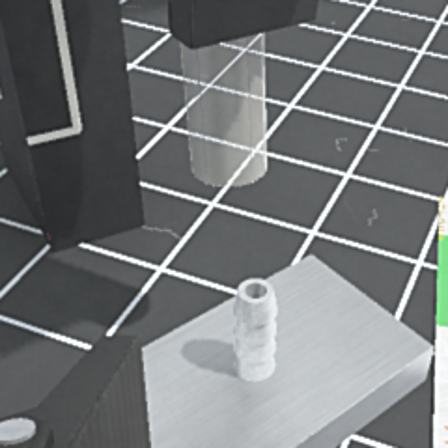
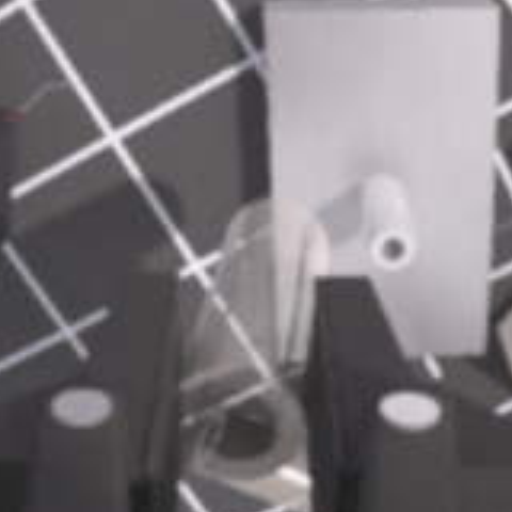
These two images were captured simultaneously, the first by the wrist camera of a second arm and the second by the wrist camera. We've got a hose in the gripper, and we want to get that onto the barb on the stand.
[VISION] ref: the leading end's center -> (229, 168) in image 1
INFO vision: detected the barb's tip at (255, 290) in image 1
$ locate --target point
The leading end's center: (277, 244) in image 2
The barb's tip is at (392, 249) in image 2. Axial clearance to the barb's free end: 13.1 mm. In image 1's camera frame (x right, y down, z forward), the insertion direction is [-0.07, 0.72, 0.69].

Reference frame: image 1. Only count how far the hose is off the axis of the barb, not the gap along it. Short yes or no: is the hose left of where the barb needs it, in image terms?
Yes
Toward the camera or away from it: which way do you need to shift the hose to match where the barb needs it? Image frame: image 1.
Toward
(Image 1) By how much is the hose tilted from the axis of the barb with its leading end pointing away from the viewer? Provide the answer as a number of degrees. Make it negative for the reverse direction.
-5.6
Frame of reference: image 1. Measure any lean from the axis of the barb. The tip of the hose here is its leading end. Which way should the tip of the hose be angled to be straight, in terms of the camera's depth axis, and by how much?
Away from the camera, 5.6°
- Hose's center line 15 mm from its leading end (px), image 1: (224, 89)
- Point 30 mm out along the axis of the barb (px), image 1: (258, 143)
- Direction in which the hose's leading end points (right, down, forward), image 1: [-0.02, 0.78, 0.62]
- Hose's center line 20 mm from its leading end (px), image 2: (261, 314)
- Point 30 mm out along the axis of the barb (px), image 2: (418, 355)
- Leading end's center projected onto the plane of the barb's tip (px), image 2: (275, 205)
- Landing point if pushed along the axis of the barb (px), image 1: (230, 225)
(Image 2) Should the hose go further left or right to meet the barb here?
right
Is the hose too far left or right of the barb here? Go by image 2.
left
